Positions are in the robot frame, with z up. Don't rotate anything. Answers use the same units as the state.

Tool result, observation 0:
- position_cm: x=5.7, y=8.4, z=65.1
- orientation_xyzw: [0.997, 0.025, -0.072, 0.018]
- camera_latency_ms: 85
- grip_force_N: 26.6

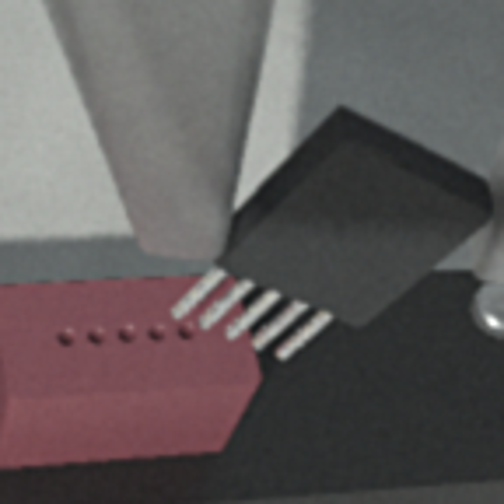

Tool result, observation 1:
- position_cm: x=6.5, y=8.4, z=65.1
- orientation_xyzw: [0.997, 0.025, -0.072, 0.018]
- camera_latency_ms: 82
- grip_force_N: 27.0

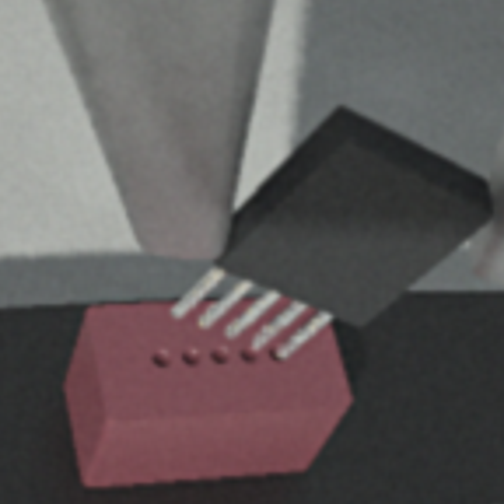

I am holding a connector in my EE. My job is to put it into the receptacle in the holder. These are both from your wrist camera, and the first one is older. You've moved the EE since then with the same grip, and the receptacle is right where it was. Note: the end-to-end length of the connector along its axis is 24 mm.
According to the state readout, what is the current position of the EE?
x=6.5, y=8.4, z=65.1
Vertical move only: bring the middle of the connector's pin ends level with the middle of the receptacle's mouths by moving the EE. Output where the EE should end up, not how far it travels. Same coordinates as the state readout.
x=6.5, y=8.4, z=64.8
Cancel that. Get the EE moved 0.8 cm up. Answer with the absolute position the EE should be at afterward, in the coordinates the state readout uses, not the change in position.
x=6.5, y=8.4, z=65.9
